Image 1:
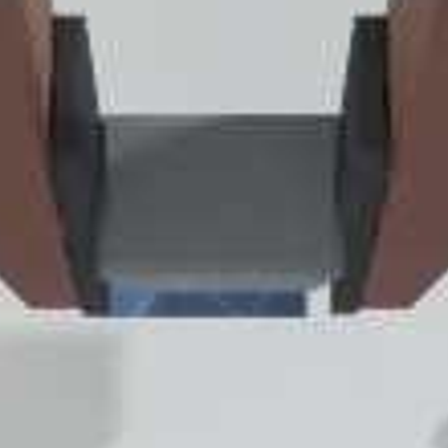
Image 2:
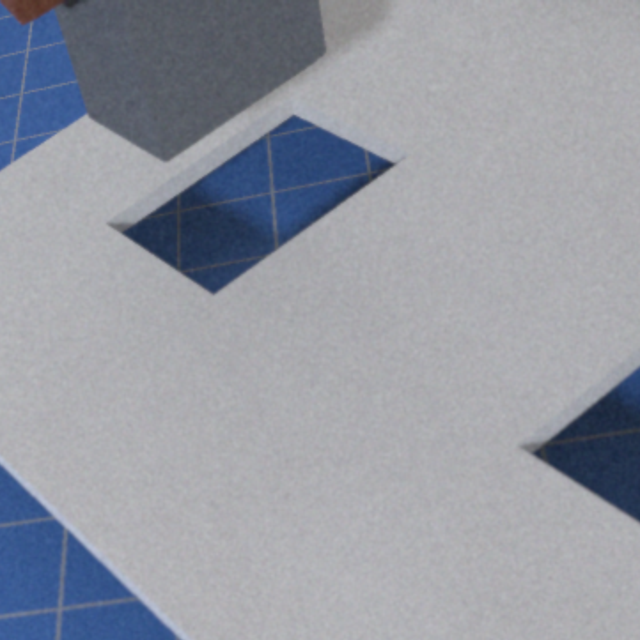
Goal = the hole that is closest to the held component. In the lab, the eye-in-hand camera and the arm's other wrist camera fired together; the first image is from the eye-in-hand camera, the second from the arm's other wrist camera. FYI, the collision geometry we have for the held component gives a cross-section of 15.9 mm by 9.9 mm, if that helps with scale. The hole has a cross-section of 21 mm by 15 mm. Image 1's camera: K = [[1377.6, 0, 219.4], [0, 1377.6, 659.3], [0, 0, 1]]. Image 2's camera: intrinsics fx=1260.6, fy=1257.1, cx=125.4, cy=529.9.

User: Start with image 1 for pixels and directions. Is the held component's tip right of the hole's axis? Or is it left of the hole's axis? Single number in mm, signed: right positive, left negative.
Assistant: 2.0
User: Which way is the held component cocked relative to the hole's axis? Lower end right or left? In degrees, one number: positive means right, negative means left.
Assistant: 0.1
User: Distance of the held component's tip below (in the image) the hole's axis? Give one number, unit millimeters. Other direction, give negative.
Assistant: 0.5
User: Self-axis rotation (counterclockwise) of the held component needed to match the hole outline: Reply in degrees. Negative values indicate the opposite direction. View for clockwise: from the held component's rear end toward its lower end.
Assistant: 0.0
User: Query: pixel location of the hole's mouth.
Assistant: (195, 233)
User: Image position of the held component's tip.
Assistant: (217, 231)
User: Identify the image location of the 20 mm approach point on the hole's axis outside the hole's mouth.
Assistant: (193, 215)
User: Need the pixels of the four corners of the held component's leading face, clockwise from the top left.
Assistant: (130, 178), (304, 178), (303, 283), (132, 283)
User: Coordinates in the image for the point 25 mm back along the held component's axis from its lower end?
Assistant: (220, 200)
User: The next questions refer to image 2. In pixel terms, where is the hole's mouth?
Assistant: (254, 189)
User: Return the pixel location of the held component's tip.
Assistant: (207, 93)
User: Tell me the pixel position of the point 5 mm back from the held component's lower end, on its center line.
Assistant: (194, 35)
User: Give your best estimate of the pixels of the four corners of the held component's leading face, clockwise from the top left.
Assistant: (103, 123), (244, 31), (314, 63), (168, 161)
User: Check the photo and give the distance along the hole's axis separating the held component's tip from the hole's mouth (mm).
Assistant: 10.1 mm
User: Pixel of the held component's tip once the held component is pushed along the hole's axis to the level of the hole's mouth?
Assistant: (233, 199)
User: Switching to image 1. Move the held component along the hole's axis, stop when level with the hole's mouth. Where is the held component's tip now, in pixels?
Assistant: (216, 238)
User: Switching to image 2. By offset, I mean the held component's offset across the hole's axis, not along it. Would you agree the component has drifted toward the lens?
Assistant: Yes
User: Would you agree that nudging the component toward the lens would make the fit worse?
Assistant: Yes
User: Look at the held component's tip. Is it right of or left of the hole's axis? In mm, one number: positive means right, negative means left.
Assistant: -1.9
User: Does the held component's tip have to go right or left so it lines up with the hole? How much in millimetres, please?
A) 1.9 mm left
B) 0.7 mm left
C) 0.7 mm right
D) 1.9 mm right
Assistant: D
